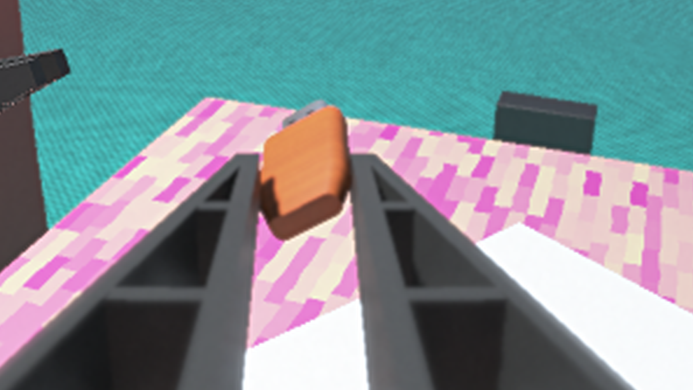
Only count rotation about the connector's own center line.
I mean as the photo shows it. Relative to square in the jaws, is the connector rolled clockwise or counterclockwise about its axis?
Counterclockwise
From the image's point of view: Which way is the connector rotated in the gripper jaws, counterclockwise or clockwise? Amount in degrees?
Counterclockwise, 31°
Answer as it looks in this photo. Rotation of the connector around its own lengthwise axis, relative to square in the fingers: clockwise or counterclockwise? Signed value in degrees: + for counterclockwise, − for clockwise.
31
